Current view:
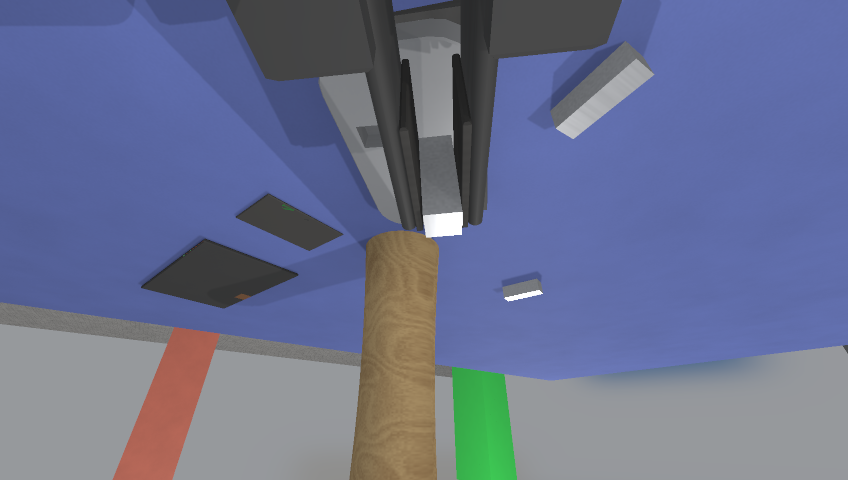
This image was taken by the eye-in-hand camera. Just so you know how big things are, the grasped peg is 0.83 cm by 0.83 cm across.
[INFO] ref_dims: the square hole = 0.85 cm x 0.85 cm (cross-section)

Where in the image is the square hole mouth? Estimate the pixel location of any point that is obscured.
[373, 136]
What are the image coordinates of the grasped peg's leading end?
[435, 149]
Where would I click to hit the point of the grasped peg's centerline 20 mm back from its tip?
[441, 207]
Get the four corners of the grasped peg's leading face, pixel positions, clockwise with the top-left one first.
[418, 138], [451, 134], [451, 159], [421, 162]
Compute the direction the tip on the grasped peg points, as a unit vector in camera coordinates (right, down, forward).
[-0.05, -0.83, 0.56]
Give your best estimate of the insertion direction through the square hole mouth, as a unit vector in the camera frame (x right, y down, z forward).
[0.08, -0.86, 0.50]
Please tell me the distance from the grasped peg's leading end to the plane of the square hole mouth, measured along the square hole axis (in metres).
0.0136 m
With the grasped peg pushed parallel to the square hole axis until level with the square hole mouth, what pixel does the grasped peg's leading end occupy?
[438, 115]
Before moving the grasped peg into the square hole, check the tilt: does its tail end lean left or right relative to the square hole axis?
Right
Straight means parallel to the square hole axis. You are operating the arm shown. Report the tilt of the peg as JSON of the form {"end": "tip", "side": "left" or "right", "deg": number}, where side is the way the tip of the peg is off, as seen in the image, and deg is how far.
{"end": "tip", "side": "left", "deg": 7}
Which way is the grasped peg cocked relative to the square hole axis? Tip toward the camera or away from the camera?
Away
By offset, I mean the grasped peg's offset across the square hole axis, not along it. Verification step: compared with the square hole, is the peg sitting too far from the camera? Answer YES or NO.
NO
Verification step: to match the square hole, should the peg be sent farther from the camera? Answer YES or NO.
YES
